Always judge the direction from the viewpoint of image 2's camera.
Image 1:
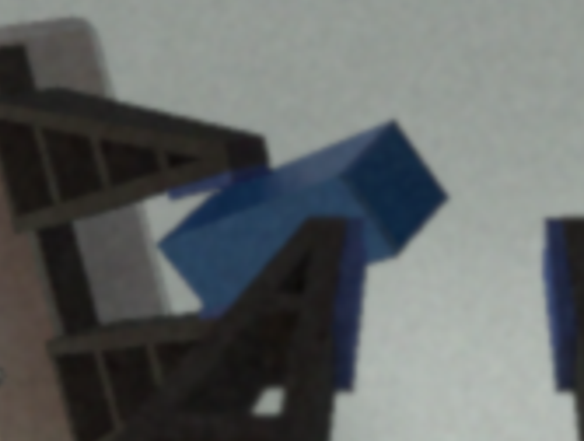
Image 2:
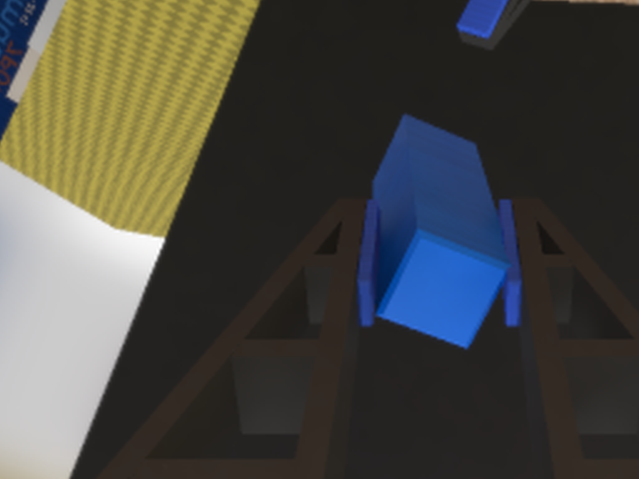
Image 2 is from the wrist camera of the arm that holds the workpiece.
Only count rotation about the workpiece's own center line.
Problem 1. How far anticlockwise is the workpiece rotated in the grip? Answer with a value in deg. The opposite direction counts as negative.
-25
